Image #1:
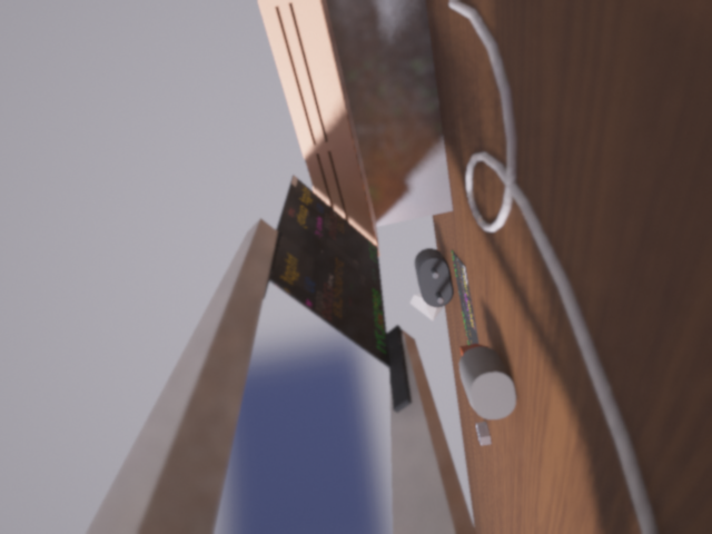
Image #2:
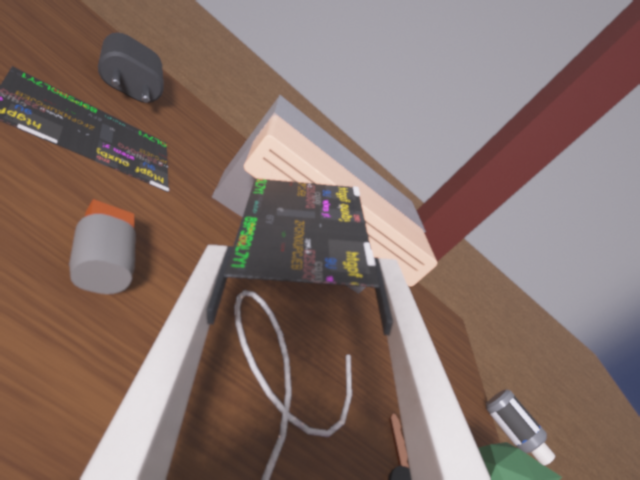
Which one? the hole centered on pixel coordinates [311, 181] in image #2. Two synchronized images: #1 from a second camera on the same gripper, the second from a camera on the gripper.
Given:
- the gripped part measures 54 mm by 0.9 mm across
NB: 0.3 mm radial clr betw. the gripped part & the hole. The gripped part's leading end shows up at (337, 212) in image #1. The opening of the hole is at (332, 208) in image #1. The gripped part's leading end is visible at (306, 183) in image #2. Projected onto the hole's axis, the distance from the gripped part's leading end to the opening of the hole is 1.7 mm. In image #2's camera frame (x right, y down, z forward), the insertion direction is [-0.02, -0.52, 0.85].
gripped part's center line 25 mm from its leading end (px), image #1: (335, 236)
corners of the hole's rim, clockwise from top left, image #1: (316, 155), (319, 155), (346, 255), (344, 255)
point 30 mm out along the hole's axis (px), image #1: (330, 237)
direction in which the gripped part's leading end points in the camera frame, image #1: [-0.02, -0.52, 0.85]
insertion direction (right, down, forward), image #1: [-0.02, -0.52, 0.85]
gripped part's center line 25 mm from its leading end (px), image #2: (305, 204)
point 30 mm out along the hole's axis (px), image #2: (311, 206)
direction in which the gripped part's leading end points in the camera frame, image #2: [-0.02, -0.52, 0.85]
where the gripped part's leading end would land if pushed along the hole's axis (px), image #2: (306, 181)
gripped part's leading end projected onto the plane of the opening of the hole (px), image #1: (337, 211)
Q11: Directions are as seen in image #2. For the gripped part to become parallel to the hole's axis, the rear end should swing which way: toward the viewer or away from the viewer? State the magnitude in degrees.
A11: 0 degrees
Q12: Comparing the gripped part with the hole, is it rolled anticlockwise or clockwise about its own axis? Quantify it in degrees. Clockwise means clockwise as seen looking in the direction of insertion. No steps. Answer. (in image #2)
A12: 33 degrees anticlockwise
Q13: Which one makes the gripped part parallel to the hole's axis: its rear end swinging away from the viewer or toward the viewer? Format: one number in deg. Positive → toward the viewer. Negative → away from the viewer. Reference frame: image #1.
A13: 0
